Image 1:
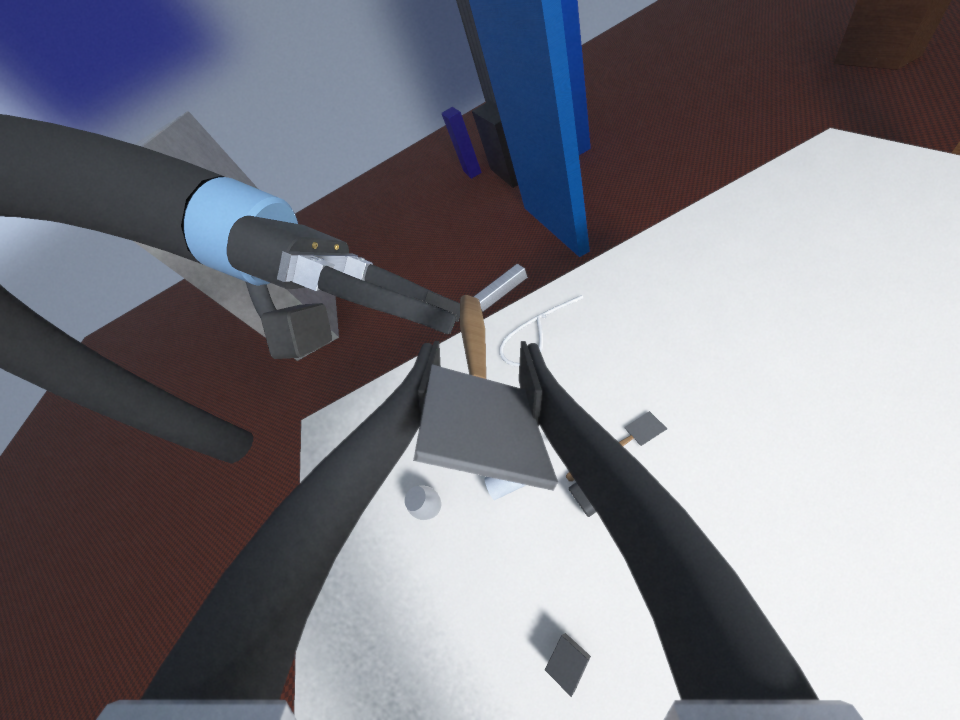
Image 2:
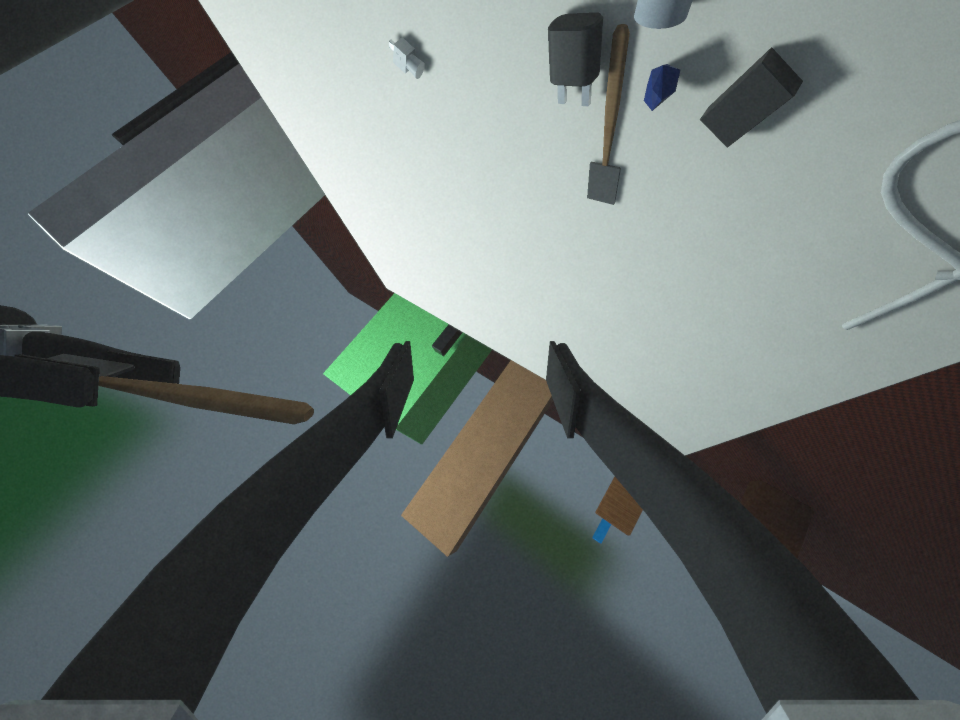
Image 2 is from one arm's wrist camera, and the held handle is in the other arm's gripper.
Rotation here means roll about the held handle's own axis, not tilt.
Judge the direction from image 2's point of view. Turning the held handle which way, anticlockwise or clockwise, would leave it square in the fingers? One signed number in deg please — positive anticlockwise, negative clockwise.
-18.4

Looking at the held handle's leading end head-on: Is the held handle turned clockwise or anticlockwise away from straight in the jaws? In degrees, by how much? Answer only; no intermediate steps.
anticlockwise, 18.4°

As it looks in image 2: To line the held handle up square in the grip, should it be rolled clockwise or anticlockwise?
clockwise

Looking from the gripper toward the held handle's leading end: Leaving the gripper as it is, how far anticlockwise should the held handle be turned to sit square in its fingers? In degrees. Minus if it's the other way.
+18.4
